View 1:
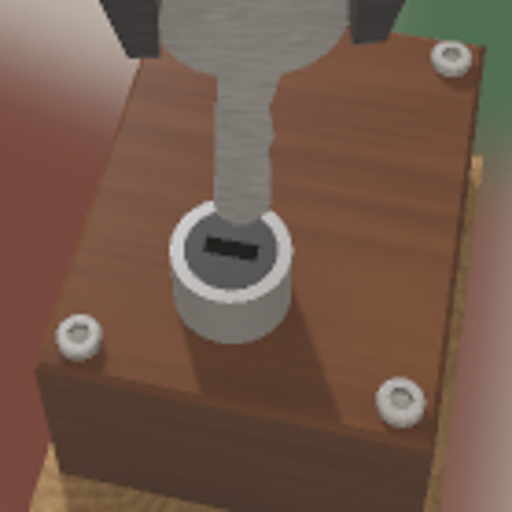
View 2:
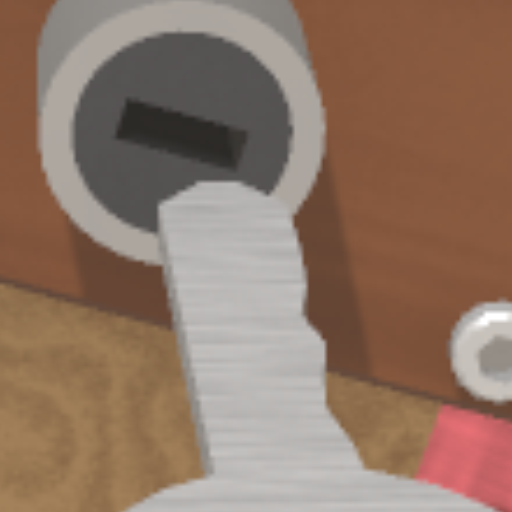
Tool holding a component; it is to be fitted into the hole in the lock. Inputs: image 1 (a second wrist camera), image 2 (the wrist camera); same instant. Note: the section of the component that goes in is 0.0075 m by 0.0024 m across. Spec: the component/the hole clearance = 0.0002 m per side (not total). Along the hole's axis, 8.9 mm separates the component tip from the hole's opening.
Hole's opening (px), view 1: (230, 248)
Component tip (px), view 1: (241, 216)
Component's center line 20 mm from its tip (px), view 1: (245, 132)
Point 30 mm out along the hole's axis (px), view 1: (226, 121)
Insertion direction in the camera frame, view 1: [0.05, 0.69, 0.72]
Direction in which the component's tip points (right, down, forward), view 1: [0.01, 0.68, 0.74]
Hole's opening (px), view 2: (182, 134)
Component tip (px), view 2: (217, 201)
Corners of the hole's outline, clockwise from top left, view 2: (127, 97), (249, 131), (236, 171), (114, 138)
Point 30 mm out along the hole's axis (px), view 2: (214, 356)
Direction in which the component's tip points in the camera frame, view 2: [-0.04, -0.30, 0.95]
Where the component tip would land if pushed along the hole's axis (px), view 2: (208, 142)
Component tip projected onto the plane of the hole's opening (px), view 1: (242, 251)
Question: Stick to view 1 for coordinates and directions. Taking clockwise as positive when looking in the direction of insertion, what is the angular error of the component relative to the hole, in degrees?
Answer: -16°
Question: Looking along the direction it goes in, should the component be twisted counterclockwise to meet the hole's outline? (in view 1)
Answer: No.
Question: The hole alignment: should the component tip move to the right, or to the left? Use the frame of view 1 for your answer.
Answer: Left
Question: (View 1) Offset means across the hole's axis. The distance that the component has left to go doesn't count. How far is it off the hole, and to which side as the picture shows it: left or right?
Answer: 1.6 mm to the right
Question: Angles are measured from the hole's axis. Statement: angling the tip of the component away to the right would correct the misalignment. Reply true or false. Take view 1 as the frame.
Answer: true
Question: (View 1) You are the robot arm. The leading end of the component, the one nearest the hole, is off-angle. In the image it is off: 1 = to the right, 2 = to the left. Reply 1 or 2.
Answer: 2
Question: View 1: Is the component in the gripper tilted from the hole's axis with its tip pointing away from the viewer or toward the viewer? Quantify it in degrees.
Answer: 1° away
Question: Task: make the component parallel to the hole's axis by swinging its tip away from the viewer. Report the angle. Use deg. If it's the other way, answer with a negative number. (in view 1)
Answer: -1
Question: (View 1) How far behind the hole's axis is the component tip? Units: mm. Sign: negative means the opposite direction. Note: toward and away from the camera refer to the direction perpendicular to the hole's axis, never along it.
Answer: -0.4
